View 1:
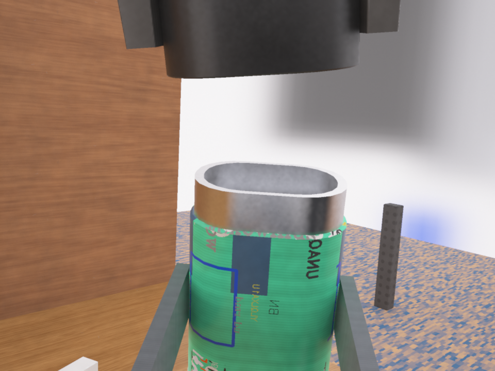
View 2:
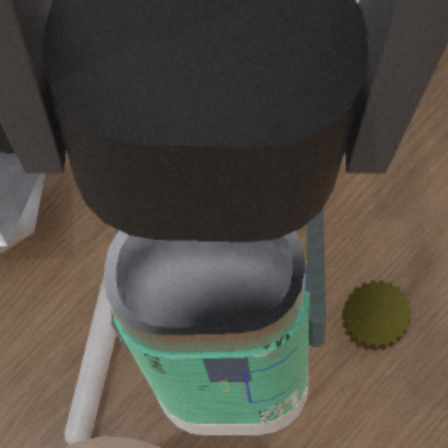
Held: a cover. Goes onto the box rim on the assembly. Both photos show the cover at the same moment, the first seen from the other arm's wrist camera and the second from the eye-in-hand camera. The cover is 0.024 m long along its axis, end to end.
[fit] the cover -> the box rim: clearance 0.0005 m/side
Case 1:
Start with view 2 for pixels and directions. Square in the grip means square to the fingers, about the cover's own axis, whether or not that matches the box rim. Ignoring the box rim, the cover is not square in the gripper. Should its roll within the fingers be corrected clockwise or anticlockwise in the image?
Anticlockwise

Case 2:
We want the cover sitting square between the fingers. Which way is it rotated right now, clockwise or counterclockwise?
Right now it's rotated clockwise, by 2°.

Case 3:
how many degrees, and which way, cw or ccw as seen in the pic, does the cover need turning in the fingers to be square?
2° ccw

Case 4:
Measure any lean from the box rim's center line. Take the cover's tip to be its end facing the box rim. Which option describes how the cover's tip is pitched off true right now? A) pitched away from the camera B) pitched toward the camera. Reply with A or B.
A

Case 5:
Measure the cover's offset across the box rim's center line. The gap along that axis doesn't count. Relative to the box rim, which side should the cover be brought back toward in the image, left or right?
Left

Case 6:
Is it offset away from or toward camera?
Away

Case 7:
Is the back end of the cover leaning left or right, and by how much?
Right, 6°
